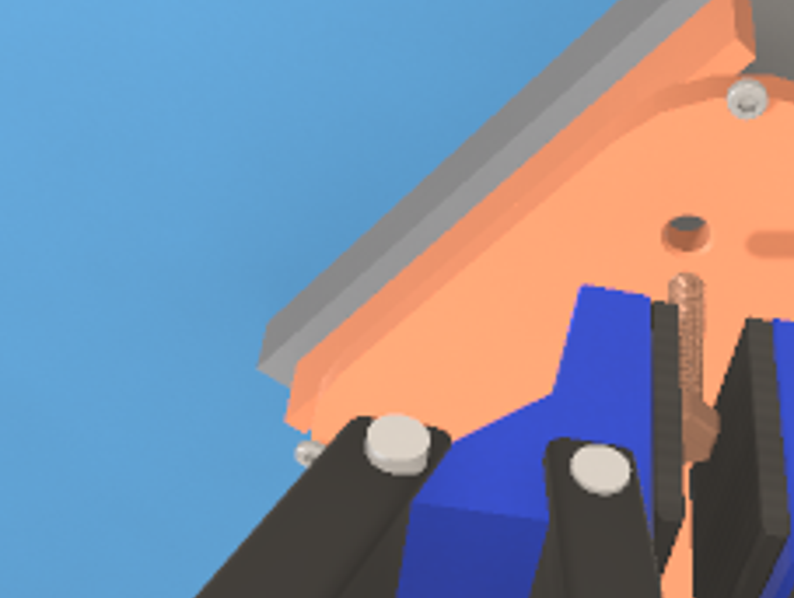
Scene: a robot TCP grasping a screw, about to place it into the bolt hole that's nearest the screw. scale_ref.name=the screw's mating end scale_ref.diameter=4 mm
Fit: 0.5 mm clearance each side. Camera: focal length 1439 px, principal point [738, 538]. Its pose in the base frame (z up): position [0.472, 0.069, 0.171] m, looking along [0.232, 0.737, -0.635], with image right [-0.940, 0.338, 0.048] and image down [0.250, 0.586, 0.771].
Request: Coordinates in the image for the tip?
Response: [686, 286]
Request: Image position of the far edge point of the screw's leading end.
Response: [686, 301]
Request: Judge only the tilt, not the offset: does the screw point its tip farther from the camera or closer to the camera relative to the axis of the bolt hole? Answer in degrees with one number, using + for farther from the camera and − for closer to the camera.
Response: 4
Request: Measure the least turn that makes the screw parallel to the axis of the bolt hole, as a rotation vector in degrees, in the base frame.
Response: [-5, -1, 0]
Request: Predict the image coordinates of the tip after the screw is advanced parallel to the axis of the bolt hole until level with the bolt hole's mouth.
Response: [684, 240]
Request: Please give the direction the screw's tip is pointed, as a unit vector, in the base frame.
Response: [-0.02, 0.08, -1.00]
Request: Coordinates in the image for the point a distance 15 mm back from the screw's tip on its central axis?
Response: [683, 378]
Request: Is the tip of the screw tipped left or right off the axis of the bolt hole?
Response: Right
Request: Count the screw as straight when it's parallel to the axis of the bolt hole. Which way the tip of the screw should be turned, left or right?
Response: It should be turned to the left.
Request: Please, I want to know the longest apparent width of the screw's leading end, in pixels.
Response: 37 px
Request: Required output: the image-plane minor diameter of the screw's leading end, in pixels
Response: 30 px
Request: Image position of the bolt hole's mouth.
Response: [688, 236]
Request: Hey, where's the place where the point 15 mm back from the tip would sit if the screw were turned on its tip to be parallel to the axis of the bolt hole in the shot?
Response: [690, 386]
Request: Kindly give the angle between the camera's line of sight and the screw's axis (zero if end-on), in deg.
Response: 36 degrees
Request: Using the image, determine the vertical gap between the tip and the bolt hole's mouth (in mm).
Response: 7.5 mm
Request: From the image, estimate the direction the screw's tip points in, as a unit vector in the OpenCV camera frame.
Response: [0.00, -0.72, 0.69]
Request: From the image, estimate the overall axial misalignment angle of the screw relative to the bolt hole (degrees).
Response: 5 degrees
